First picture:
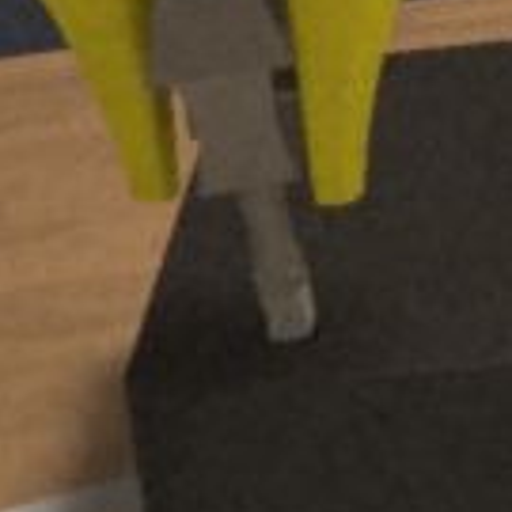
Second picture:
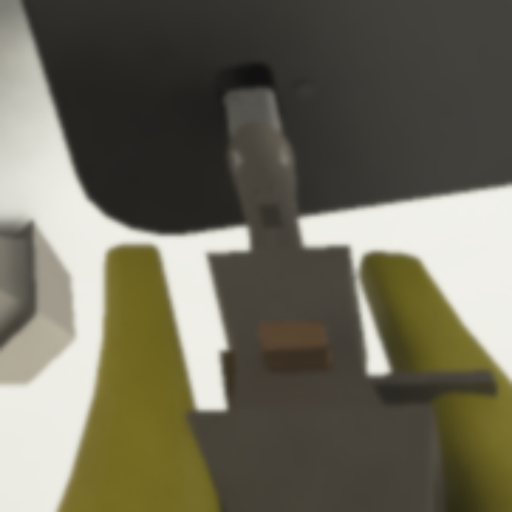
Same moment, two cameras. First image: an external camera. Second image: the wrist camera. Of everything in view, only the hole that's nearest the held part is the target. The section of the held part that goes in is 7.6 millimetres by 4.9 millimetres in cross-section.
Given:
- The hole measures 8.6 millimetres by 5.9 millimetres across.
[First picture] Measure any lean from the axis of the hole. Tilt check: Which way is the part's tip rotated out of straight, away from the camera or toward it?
The tip is rotated 5° away from the camera.

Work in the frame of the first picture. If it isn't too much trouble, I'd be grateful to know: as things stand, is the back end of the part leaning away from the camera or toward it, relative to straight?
Toward

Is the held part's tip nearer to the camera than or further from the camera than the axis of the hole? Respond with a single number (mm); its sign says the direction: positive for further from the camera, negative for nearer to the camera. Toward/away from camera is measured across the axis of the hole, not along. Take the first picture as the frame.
-1.3

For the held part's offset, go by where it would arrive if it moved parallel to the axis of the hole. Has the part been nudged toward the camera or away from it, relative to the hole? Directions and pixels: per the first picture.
Toward it

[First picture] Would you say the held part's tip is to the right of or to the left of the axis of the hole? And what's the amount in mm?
0.2 mm left

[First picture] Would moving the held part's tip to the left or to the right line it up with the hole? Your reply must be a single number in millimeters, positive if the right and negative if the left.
0.2

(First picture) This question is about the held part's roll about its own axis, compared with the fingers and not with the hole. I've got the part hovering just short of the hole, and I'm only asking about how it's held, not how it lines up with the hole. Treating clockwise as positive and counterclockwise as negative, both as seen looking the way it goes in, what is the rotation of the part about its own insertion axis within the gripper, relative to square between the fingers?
-15°
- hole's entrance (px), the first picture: (295, 332)
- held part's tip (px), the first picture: (293, 327)
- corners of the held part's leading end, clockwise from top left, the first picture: (276, 318), (315, 311), (310, 337), (270, 343)
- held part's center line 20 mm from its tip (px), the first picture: (256, 173)
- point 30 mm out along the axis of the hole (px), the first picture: (261, 90)
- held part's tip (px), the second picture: (252, 114)
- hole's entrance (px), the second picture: (248, 97)
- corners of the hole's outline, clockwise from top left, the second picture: (211, 70), (269, 59), (284, 125), (228, 134)
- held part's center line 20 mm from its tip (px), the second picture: (285, 293)
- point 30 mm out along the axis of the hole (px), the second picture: (325, 359)
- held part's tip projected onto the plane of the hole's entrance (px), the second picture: (250, 107)
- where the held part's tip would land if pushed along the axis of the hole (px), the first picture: (294, 335)

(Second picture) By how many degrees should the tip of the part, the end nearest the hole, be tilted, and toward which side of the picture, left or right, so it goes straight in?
5° to the left

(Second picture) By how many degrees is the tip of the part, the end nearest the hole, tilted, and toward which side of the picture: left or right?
5° to the right
